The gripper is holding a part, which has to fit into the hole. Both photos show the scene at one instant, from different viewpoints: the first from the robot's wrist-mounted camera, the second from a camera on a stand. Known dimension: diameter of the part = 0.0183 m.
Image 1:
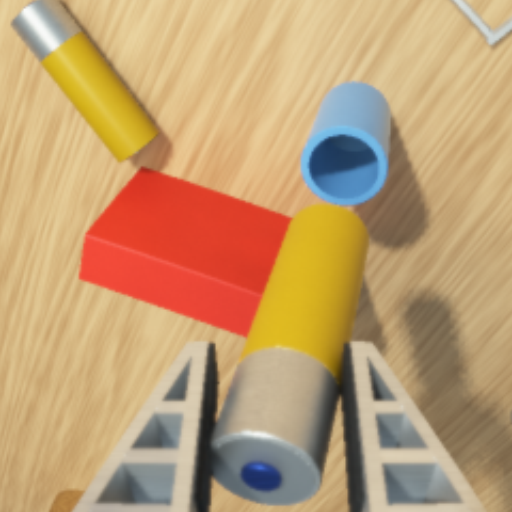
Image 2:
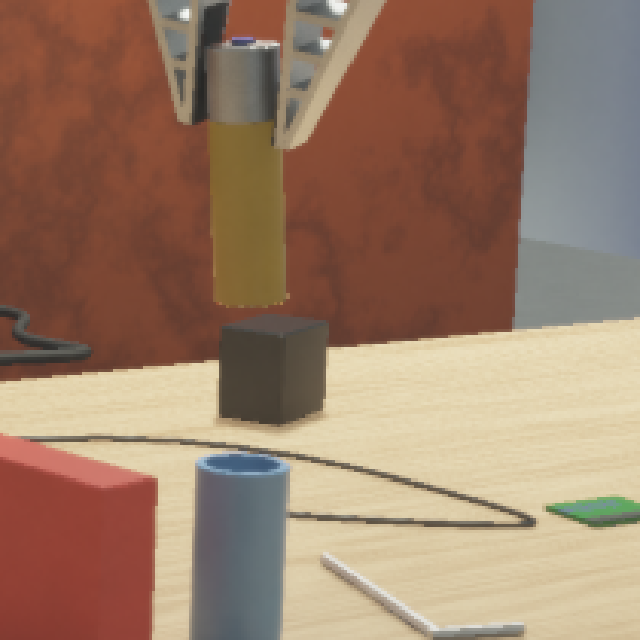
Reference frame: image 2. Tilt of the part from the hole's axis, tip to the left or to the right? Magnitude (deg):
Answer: 4° right

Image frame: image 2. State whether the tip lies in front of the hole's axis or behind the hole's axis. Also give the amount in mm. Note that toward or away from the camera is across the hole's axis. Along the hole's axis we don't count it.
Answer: 0 mm

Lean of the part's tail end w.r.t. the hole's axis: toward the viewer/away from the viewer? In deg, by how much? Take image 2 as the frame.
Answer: 3° toward

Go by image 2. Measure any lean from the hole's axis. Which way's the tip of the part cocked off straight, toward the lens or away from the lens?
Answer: Away
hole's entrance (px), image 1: (343, 167)
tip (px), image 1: (328, 237)
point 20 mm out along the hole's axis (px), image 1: (337, 197)
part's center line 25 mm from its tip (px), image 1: (308, 307)
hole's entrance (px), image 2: (242, 463)
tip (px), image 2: (251, 300)
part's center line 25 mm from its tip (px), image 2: (247, 203)
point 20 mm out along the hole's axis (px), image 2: (246, 387)
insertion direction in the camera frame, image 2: [-0.03, 0.99, 0.17]
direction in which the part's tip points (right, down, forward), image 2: [0.05, 0.98, 0.21]
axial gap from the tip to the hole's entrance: 43 mm
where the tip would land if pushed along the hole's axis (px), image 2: (244, 463)
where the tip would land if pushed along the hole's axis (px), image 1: (344, 165)
